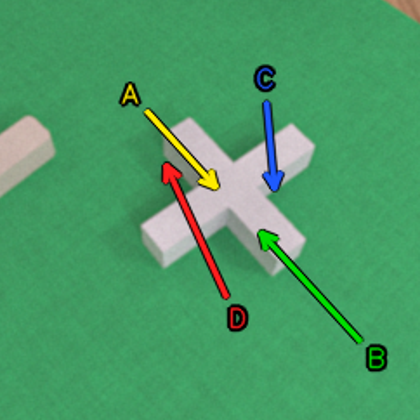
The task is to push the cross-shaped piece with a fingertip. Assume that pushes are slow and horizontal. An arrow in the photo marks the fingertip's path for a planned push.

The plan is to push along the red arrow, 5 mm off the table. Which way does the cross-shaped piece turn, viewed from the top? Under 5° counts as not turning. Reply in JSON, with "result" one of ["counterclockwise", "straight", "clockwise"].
{"result": "clockwise"}
